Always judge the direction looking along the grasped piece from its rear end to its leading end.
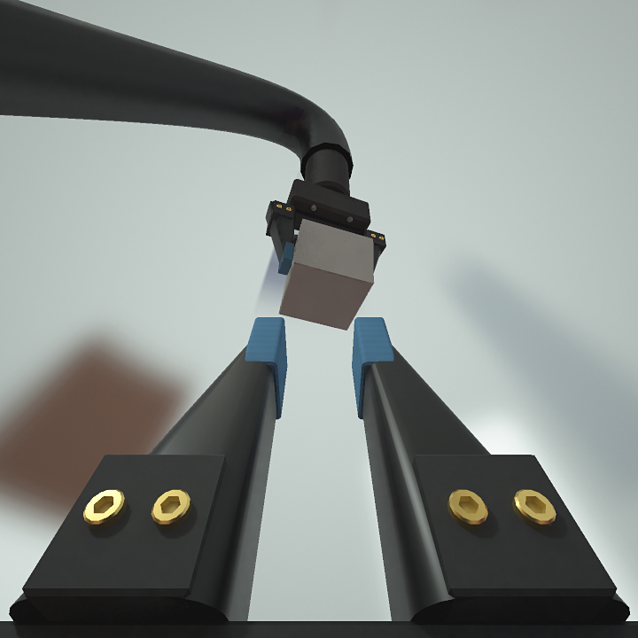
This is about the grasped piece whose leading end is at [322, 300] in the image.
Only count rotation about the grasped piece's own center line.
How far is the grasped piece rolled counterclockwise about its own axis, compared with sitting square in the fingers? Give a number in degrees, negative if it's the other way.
-4
